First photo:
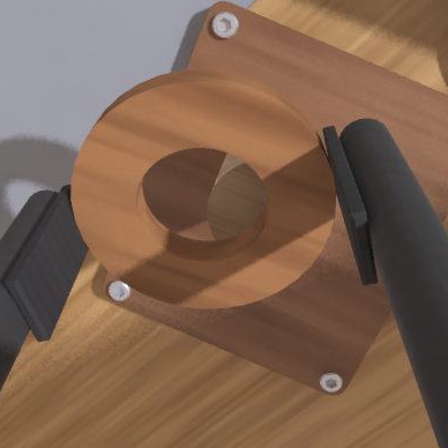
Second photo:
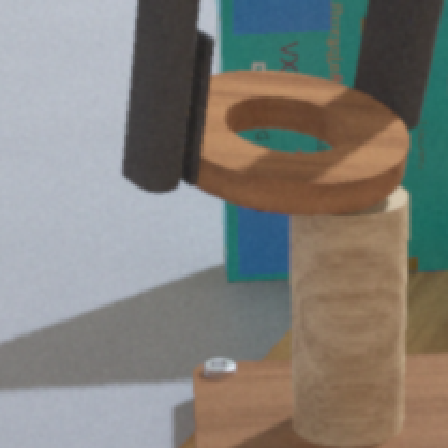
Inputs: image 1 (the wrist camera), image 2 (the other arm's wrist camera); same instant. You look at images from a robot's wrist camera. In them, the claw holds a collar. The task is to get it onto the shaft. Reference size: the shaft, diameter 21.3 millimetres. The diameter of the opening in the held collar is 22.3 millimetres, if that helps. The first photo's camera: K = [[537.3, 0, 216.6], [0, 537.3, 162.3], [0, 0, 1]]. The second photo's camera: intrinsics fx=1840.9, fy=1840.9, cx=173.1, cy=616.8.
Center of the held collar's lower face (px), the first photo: [204, 189]
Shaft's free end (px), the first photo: [262, 214]
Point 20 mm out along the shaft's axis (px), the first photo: [257, 260]
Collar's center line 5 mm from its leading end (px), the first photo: [202, 203]
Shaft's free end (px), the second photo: [349, 197]
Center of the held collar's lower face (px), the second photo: [281, 156]
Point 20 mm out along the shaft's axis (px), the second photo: [350, 85]
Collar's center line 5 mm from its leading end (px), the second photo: [285, 130]
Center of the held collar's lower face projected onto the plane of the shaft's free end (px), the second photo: [282, 195]
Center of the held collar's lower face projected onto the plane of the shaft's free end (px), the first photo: [210, 177]

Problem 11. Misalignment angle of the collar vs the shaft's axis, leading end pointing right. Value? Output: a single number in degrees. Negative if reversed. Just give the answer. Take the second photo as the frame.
-9

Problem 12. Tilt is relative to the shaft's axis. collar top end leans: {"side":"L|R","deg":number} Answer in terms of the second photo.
{"side":"R","deg":9}

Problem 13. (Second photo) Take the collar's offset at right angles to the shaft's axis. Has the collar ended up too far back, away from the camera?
Yes

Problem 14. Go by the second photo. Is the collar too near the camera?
No

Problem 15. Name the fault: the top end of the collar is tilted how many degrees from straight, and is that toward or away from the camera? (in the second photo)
9 degrees toward the camera

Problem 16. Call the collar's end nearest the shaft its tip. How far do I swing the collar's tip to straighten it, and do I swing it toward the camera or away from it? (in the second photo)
9°, toward the camera
